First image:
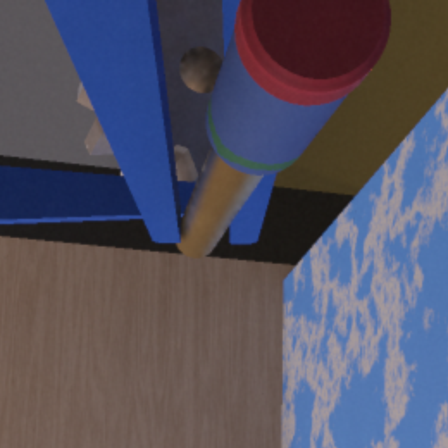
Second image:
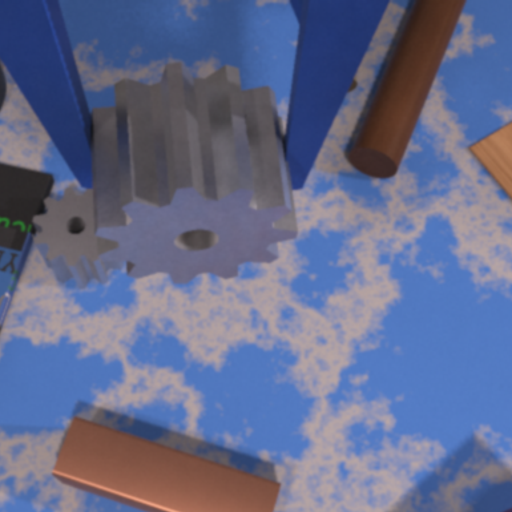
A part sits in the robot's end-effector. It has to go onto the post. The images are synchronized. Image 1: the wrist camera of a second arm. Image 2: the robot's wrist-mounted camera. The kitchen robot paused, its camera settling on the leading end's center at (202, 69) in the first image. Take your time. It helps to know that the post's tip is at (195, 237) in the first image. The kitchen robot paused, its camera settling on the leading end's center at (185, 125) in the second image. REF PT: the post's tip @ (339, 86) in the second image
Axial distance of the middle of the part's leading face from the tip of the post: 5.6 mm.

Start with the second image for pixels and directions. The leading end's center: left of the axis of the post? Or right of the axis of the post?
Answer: Left
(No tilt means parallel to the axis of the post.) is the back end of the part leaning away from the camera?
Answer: no
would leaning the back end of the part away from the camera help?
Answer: yes
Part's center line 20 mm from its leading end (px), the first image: (173, 111)
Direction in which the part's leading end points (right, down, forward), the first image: [0.26, -0.04, -0.97]
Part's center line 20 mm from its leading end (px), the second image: (196, 235)
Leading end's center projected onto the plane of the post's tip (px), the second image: (184, 93)
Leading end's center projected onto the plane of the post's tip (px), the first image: (205, 57)
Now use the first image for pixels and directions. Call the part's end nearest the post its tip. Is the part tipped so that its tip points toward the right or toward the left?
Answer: Its tip points toward the right.
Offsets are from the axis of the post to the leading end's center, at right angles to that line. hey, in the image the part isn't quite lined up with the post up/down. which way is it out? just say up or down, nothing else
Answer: up
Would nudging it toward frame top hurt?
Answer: Yes
